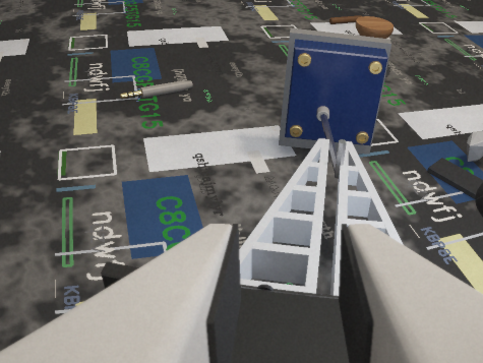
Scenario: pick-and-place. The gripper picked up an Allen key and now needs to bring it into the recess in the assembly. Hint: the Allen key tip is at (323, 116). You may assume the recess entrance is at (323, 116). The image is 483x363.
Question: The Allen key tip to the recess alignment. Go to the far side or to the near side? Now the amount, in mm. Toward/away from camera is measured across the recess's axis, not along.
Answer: far side, 2.1 mm
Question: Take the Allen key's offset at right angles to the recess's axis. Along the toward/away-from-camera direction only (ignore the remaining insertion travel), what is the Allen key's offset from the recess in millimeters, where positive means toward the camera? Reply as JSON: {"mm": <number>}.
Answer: {"mm": 2.1}
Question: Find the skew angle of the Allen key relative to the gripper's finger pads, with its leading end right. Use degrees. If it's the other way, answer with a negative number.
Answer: -10.9
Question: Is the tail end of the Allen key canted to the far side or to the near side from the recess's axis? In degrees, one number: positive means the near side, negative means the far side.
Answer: -1.4
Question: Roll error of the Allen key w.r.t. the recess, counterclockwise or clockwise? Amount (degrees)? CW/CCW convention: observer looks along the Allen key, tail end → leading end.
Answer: Can't tell exactly from this view: somewhere between 16.0° clockwise and 26.0° counterclockwise. I'd look again from closer, or from another side.
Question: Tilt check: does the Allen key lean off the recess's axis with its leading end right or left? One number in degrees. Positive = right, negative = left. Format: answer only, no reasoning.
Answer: -6.7
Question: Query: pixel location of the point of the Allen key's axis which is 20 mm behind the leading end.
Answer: (329, 139)
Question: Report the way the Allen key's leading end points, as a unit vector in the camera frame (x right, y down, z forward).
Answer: [-0.08, -0.50, 0.86]
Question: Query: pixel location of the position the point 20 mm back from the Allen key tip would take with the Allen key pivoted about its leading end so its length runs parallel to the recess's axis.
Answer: (324, 138)
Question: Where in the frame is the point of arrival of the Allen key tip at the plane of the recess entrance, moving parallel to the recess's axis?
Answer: (323, 113)
